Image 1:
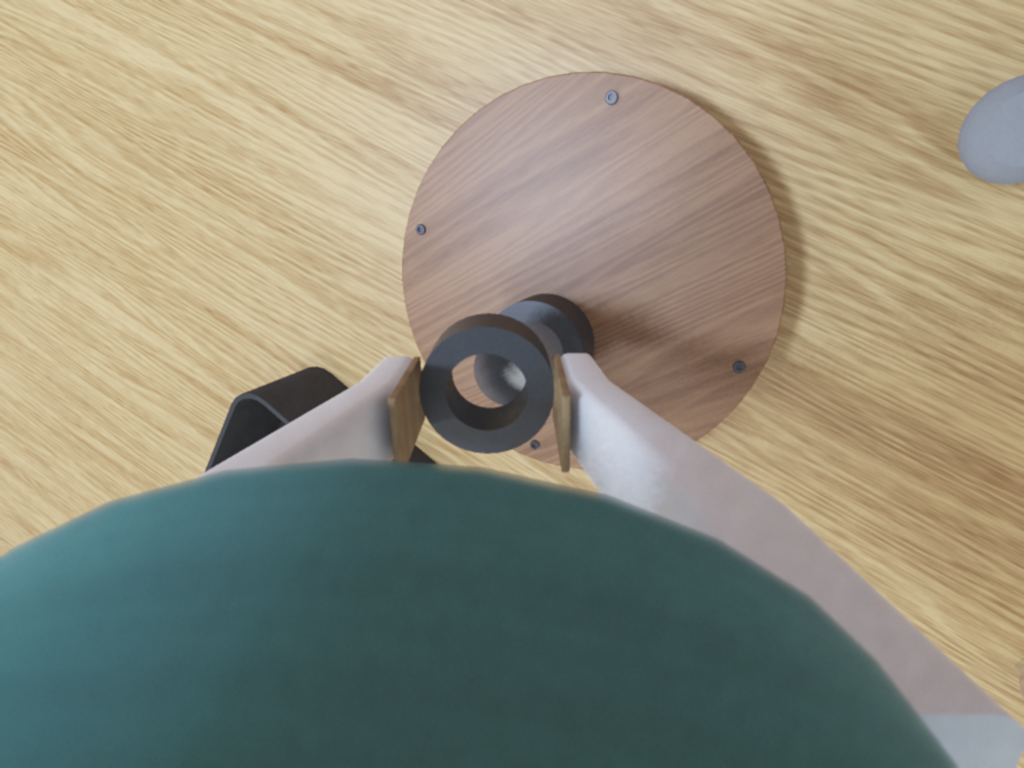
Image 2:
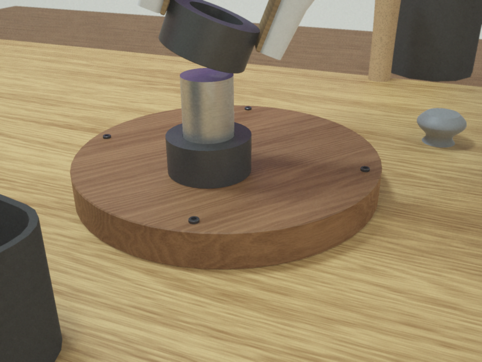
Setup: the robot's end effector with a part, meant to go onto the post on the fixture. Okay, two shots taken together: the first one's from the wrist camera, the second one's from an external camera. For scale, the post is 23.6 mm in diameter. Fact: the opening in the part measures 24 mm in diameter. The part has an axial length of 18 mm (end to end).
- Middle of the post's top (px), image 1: (505, 373)
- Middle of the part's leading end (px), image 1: (489, 373)
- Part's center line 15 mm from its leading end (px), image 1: (487, 389)
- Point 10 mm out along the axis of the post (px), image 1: (493, 382)
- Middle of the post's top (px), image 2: (206, 74)
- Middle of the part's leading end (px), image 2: (202, 53)
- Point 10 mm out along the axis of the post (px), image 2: (206, 51)
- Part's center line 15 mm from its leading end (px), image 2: (214, 20)
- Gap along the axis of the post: 8.7 mm
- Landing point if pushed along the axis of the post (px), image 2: (202, 73)
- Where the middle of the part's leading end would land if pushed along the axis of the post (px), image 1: (500, 365)
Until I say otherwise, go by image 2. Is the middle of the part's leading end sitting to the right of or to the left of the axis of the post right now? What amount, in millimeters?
Left, 1.7 mm
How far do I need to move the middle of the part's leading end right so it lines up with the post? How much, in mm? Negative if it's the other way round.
1.7
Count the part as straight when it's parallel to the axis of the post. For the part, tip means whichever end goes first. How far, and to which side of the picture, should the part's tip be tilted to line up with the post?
21° to the right
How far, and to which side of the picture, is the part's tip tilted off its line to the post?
21° to the left
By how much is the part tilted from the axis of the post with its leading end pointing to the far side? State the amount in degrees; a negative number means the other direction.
2
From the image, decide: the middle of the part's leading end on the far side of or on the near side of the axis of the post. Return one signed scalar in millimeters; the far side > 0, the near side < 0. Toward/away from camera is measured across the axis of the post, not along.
2.5
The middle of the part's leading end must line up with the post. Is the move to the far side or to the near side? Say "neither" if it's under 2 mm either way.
Near side
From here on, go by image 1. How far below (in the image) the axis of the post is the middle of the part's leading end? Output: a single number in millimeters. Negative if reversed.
-2.4
